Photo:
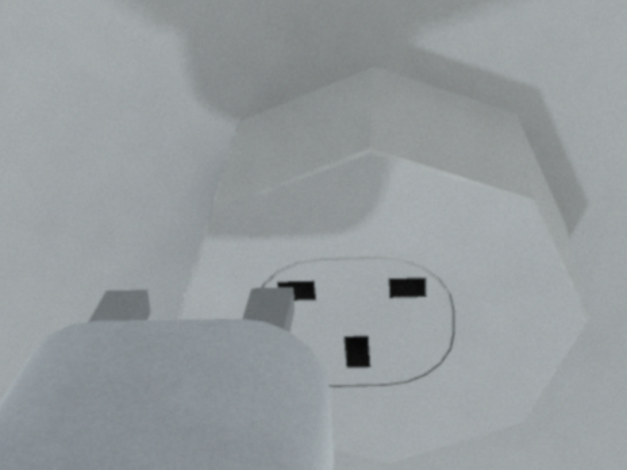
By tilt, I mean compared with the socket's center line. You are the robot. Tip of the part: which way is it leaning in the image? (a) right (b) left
a

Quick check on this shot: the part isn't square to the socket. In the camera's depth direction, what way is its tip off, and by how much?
Away from the camera, 9°

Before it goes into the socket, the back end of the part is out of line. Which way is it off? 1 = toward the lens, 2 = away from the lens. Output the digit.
1

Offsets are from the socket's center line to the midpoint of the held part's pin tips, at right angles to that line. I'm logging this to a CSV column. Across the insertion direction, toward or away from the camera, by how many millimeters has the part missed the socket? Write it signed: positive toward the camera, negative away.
23

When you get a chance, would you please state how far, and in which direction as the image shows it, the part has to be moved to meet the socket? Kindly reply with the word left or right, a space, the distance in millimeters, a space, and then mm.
right 25 mm
